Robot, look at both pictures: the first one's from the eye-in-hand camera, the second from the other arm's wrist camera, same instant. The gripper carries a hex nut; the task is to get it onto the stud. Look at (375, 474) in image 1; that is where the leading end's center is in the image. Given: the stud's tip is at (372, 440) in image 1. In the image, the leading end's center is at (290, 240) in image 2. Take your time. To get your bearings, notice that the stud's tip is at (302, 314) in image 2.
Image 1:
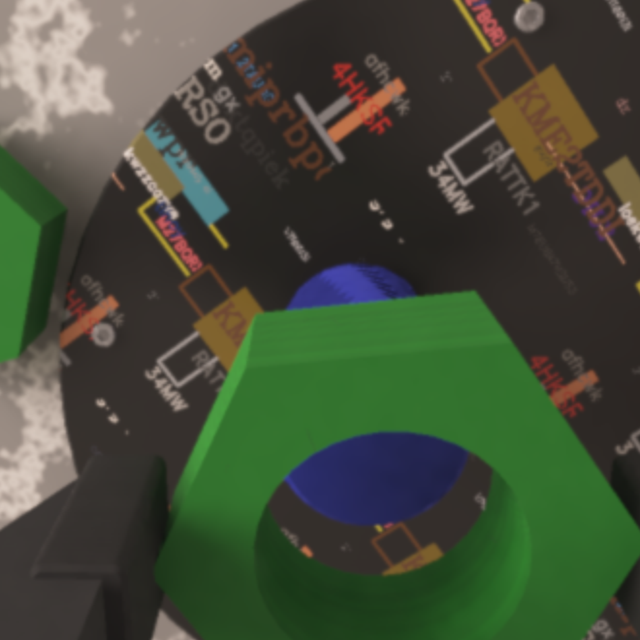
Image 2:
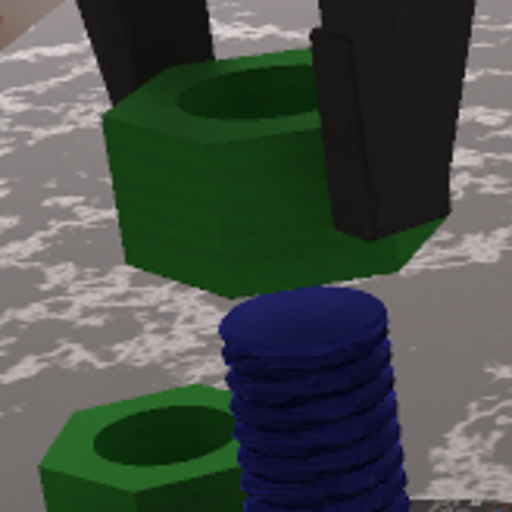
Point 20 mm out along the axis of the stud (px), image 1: (384, 509)
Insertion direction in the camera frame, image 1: [0.12, -0.35, 0.93]
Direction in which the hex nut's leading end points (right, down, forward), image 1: [0.12, -0.35, 0.93]
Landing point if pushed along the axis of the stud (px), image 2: (300, 313)
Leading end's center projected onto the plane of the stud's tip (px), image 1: (369, 440)
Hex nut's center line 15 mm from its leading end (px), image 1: (385, 533)
